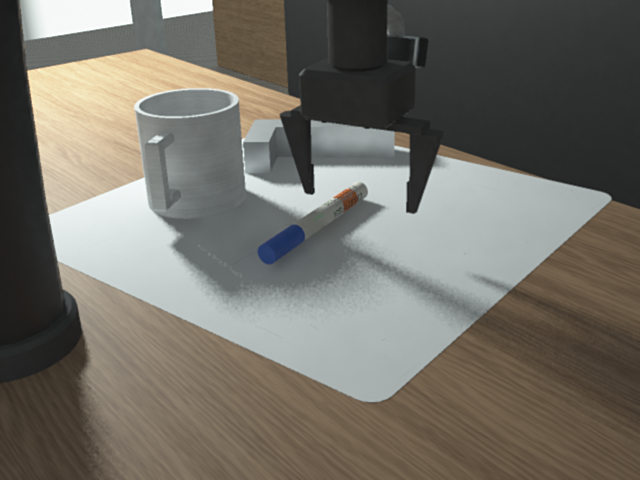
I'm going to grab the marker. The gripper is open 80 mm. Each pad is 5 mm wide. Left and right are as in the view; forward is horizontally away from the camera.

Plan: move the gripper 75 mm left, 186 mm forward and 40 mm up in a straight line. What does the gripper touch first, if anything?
Nothing
